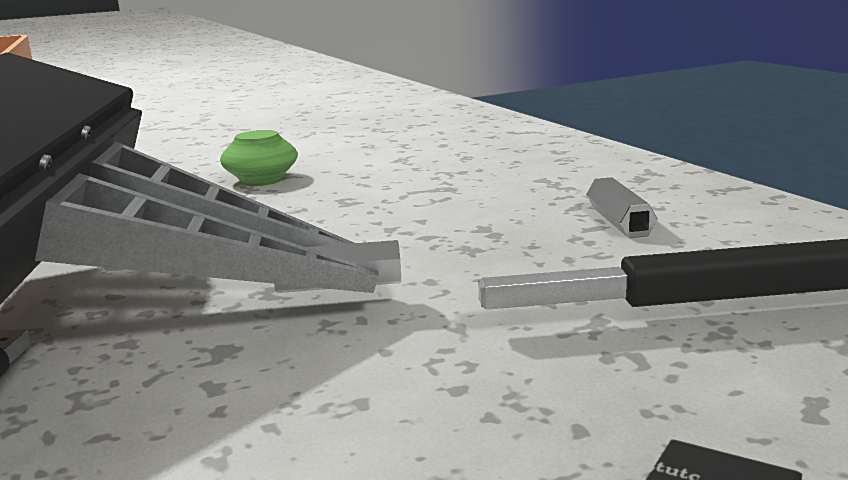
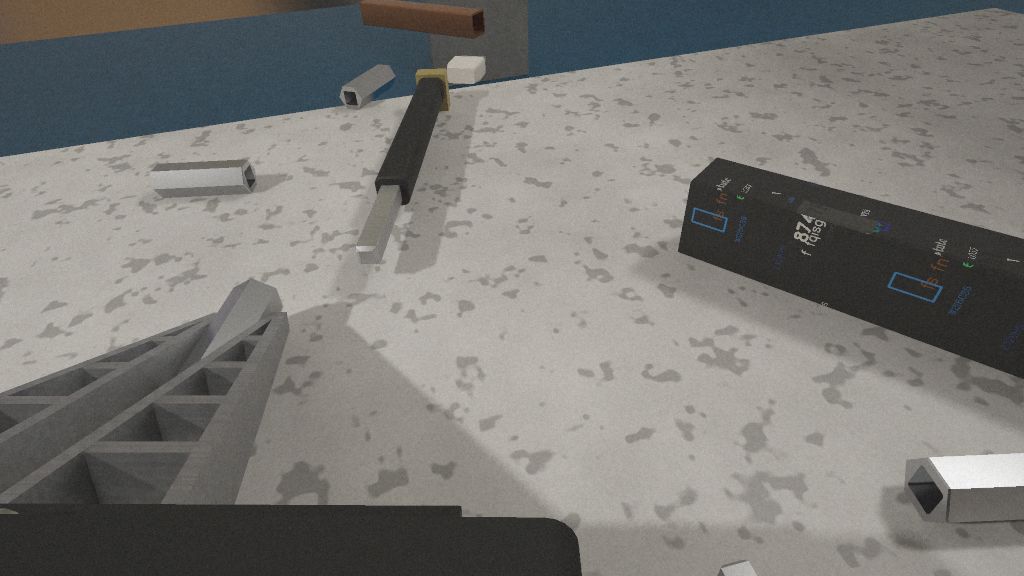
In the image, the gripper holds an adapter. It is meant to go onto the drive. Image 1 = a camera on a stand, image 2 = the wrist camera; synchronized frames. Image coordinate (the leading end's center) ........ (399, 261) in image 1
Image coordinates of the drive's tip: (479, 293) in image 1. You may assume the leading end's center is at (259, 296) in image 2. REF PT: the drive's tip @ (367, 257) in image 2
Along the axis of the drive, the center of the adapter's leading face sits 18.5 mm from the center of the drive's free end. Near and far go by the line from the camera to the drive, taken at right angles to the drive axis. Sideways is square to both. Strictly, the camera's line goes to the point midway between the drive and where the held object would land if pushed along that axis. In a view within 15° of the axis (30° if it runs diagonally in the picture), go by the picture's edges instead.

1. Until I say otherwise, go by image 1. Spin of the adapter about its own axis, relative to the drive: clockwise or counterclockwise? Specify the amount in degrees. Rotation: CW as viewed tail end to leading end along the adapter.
28° counterclockwise
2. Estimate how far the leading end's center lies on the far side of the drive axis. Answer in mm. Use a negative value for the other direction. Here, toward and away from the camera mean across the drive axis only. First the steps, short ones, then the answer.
Image 1: leading end at (399, 261), drive at (479, 293)
Image 2: leading end at (259, 296), drive at (367, 257)
Let g be the gap along the axis, d the offset away from image 1's camera, and s the offset downward in image 1
s ≈ -10.1 mm
In image 1 it looks 21.0 mm out along the axis: 0.99 g + 0.12 d = 21.0
In image 2 it looks -22.0 mm across the axis (right is positive): -0.65 d + 0.76 s = -22.0
Solving: g = 18.5 mm, d = 22.0 mm
So: 22.0
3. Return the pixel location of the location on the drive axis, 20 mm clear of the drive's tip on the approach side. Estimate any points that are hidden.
(399, 300)
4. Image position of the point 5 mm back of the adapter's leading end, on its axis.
(381, 263)
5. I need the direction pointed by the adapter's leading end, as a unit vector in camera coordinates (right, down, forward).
[0.99, -0.08, 0.06]
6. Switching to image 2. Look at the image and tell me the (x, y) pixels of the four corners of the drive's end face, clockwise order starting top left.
(356, 250), (374, 249), (377, 264), (360, 264)
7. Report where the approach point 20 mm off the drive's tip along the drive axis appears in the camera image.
(349, 302)
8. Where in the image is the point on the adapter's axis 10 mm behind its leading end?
(243, 322)
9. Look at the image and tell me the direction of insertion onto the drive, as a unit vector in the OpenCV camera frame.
[0.03, -0.63, 0.77]
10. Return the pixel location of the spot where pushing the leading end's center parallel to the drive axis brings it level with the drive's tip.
(283, 255)
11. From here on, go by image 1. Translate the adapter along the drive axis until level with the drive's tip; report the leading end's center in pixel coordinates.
(466, 256)
